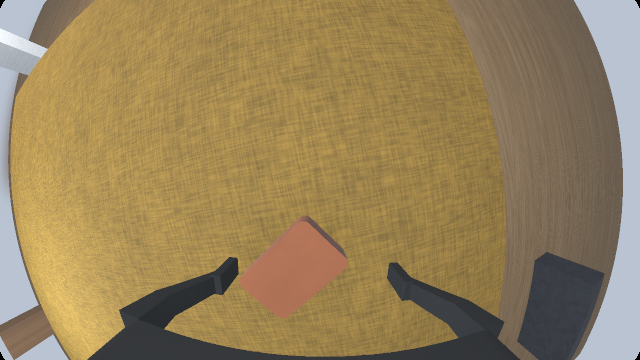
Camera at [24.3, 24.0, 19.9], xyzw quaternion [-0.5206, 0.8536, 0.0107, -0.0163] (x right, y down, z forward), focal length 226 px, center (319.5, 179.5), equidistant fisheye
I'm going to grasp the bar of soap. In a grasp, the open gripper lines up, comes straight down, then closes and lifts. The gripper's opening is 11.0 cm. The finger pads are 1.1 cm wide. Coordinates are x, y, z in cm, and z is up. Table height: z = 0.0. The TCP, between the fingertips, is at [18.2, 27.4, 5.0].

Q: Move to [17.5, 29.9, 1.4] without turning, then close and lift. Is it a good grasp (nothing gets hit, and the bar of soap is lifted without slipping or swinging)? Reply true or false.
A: true

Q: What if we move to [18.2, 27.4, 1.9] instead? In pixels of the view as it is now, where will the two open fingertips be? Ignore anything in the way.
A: [249, 252] and [377, 256]

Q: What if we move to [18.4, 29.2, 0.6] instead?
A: [236, 252] and [355, 258]

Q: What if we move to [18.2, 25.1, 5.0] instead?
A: [264, 254] and [414, 255]

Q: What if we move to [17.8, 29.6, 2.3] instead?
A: [230, 266] and [357, 273]

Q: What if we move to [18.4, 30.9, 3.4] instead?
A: [211, 270] and [342, 280]

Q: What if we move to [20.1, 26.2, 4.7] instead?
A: [240, 235] and [391, 240]
